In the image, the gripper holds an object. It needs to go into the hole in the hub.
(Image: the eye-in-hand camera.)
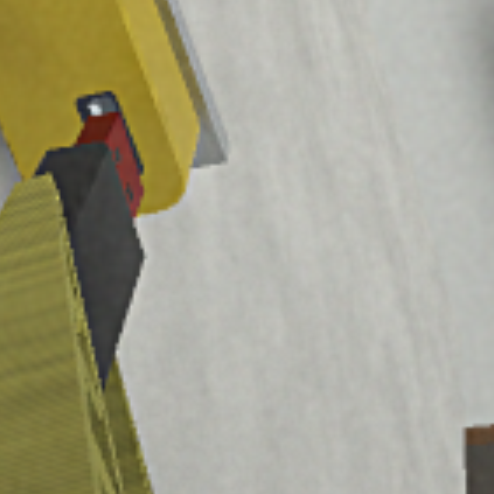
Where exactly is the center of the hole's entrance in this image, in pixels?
(109, 136)
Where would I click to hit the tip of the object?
(116, 153)
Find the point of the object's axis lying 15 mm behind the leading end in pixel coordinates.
(89, 218)
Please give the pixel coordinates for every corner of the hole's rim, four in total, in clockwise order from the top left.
(79, 101), (110, 95), (139, 170), (108, 176)
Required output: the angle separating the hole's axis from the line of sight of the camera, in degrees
34.2
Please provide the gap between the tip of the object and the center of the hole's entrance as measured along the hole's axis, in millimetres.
9.5
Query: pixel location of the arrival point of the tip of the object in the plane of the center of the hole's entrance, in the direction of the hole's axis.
(129, 115)
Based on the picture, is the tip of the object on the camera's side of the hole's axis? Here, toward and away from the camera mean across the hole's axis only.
yes
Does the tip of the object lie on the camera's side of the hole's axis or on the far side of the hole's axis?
camera's side
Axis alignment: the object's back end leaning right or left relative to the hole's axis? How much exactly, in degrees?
1.8° left
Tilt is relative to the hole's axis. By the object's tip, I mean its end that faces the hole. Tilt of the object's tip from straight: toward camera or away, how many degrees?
Away, 2.6°
